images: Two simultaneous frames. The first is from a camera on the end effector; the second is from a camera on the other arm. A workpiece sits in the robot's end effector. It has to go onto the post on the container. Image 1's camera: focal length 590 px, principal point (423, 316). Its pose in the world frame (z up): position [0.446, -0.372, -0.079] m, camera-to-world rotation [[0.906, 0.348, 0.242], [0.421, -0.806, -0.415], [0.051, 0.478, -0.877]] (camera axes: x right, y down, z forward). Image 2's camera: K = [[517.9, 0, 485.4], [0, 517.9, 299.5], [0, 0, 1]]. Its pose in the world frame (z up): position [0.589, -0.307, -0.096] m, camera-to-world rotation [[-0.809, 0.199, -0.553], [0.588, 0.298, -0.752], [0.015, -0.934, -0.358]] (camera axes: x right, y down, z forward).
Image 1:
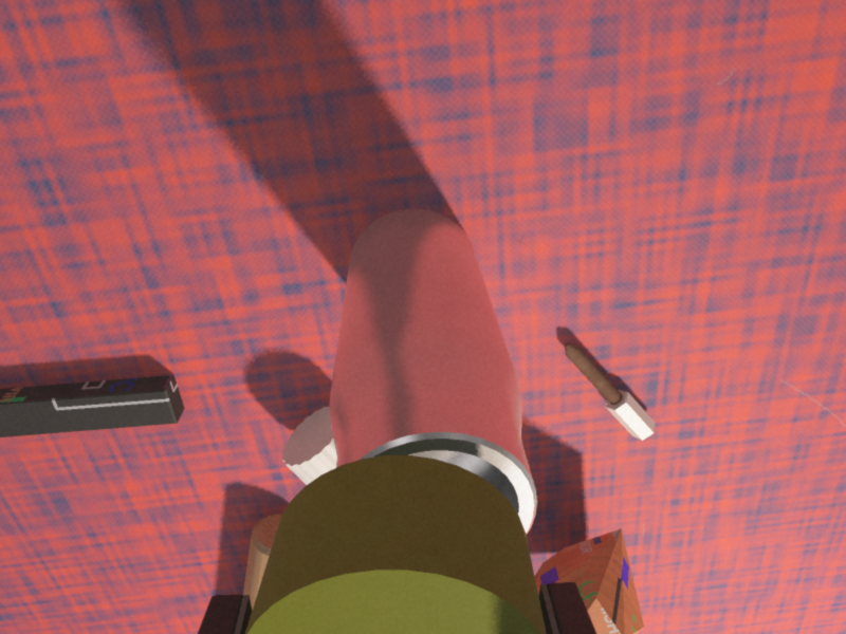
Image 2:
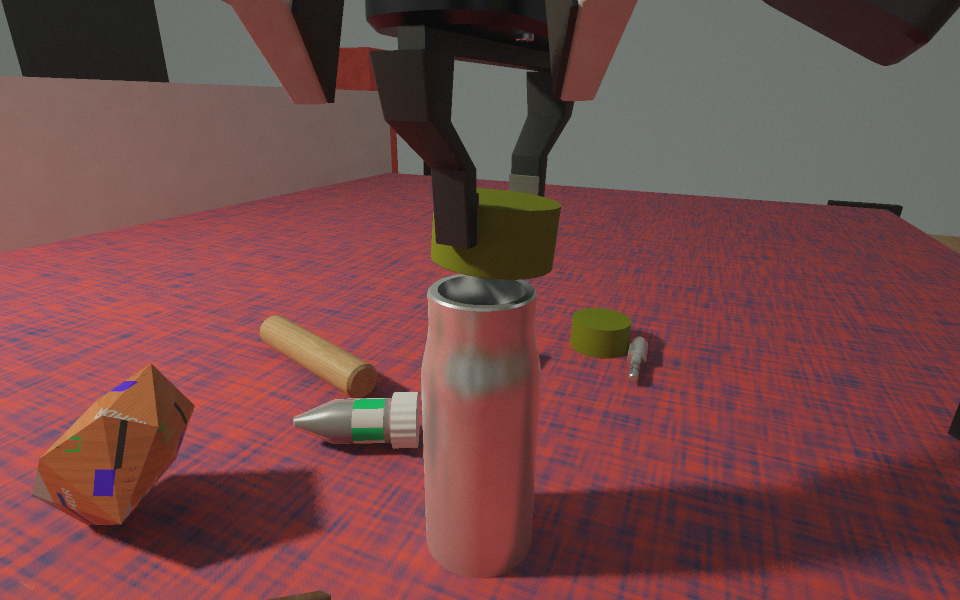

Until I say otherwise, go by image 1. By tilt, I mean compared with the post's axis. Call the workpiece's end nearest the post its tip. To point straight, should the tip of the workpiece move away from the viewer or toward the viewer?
toward

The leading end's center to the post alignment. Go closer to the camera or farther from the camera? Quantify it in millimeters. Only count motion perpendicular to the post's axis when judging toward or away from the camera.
farther, 0.4 mm

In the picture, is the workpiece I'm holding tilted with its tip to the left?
No

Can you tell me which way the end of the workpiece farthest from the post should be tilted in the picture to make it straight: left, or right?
Right
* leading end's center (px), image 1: (401, 554)
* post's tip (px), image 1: (435, 515)
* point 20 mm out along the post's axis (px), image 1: (444, 613)
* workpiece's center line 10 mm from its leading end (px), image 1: (399, 604)
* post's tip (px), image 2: (482, 288)
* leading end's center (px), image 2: (491, 261)
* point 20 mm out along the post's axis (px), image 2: (483, 233)
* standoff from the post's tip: 8.6 mm
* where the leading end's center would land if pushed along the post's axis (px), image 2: (491, 283)
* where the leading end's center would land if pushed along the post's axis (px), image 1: (400, 516)

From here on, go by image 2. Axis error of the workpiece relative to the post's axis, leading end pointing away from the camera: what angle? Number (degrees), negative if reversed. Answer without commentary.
-1
